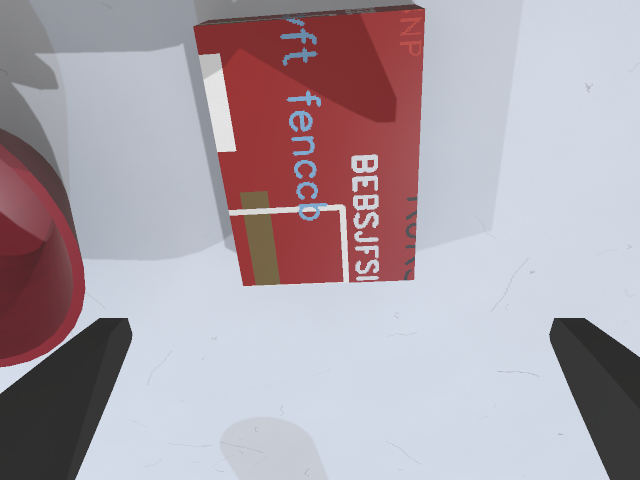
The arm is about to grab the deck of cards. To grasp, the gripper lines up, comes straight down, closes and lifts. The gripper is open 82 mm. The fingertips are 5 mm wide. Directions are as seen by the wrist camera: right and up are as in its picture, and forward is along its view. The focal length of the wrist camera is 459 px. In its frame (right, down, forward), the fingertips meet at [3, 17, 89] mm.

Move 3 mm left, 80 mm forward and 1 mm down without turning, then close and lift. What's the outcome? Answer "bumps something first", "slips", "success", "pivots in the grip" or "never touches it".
never touches it
